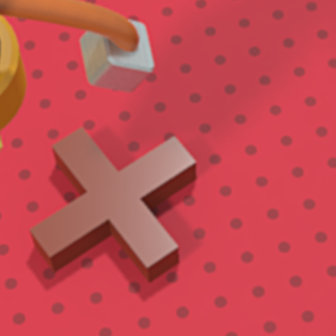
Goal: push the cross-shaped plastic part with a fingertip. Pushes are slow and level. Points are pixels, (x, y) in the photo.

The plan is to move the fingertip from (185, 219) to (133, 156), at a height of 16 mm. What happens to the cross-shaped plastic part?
It slides, and turns counterclockwise by about 35° (seen from above).
